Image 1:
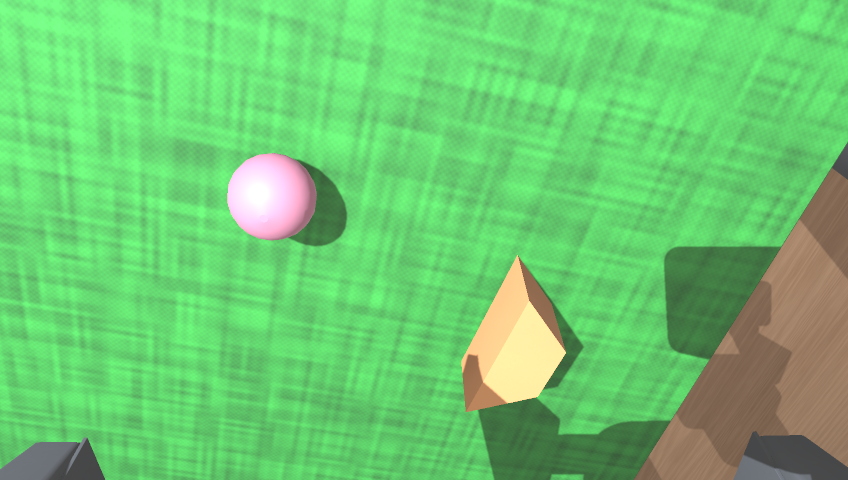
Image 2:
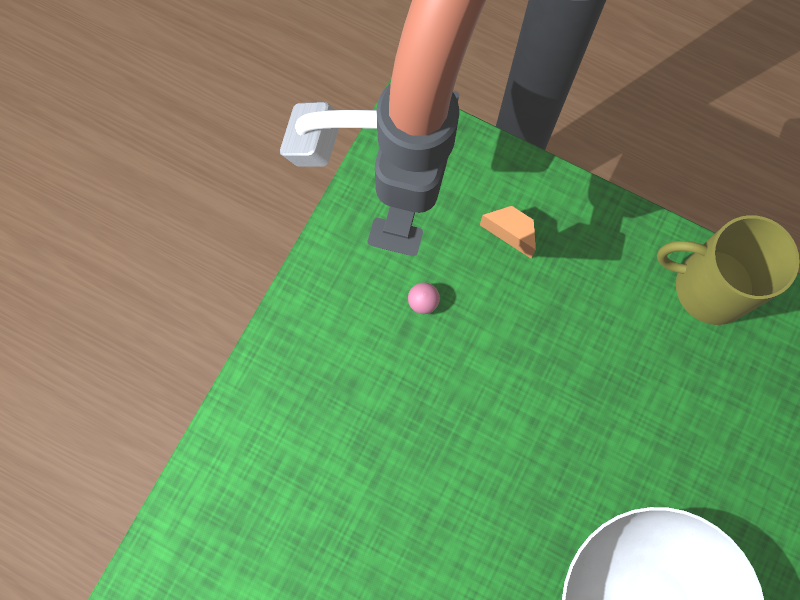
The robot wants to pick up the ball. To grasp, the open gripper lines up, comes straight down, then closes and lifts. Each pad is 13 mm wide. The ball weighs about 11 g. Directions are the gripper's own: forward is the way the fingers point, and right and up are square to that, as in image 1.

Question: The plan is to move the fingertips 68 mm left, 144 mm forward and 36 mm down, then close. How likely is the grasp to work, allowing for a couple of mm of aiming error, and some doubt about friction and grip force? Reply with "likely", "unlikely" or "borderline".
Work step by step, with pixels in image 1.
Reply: Open fingertips: [112, 214] and [375, 212]
Their height above the table: 18 mm
Way in: clear.
The fingers overlap it by 16 mm from their tips.
Width at the pads: 32 mm
Once gripped, the pads press on it about 5° from head-on.
Weight: about 11 g
Center of mass: [272, 196], 7 mm horizontally from the middle of where it's gripped
The pads can hold that.
Answer: likely
